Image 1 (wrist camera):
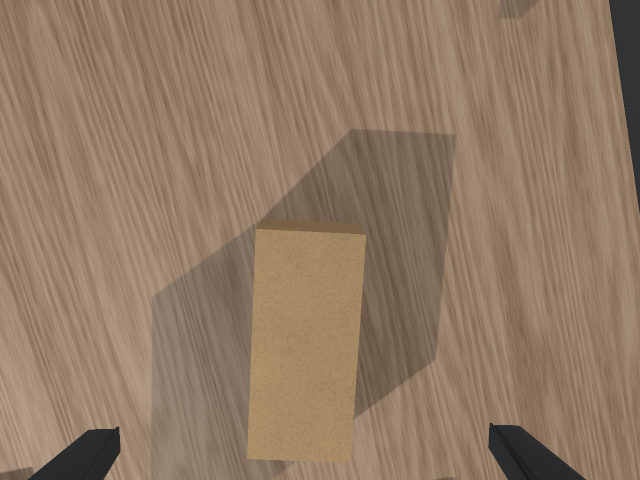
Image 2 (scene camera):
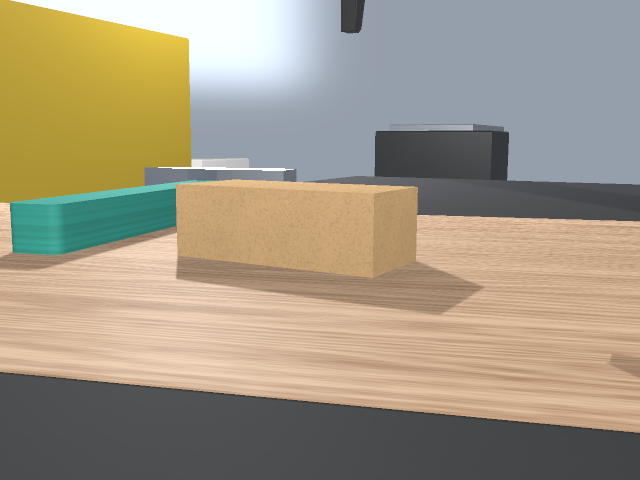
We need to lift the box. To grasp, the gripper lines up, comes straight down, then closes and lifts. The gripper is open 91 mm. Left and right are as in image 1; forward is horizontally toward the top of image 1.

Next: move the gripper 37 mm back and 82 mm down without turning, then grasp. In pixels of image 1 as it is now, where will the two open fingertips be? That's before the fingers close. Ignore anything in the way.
(192, 420) and (420, 418)

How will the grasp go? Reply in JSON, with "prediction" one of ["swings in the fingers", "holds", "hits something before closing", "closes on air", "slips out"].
{"prediction": "holds"}
